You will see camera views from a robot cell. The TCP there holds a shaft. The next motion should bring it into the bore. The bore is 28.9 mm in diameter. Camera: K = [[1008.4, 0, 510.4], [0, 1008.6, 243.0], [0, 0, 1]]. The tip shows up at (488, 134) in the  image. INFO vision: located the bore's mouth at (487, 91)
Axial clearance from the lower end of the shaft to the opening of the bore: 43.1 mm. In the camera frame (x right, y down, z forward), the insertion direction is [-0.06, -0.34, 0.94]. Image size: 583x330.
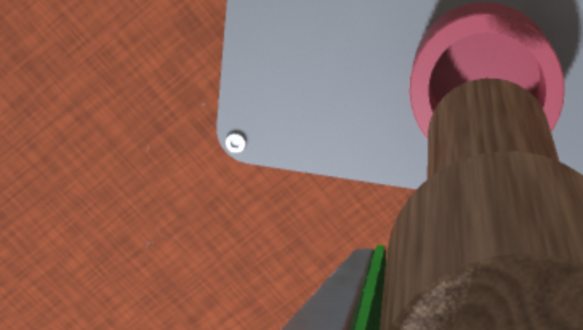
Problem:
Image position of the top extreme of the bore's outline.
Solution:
(487, 32)

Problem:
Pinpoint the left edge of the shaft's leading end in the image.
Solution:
(434, 135)

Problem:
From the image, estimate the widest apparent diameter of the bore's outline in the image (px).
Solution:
118

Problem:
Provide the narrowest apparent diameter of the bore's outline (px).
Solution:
116

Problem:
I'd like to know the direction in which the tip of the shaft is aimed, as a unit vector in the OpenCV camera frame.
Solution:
[-0.07, -0.45, 0.89]

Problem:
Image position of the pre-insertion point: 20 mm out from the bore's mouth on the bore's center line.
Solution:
(490, 109)

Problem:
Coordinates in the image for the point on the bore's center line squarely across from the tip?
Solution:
(495, 134)

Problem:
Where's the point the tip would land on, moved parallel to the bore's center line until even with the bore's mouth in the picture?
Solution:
(482, 92)

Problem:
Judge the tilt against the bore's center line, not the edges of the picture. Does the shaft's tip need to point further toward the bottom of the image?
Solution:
Yes

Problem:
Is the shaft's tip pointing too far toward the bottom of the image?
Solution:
No

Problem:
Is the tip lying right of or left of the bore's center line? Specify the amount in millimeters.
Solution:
1 mm left

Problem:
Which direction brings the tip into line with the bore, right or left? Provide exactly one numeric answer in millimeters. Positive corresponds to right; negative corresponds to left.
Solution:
1
